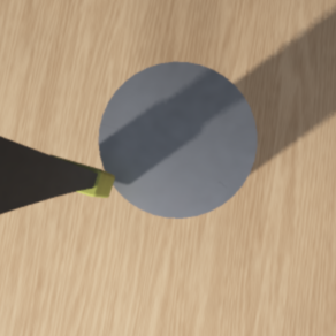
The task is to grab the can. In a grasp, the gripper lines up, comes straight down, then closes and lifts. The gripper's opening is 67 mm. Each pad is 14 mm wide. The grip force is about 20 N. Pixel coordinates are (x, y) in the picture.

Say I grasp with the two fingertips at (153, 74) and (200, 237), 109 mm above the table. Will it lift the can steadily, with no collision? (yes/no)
yes
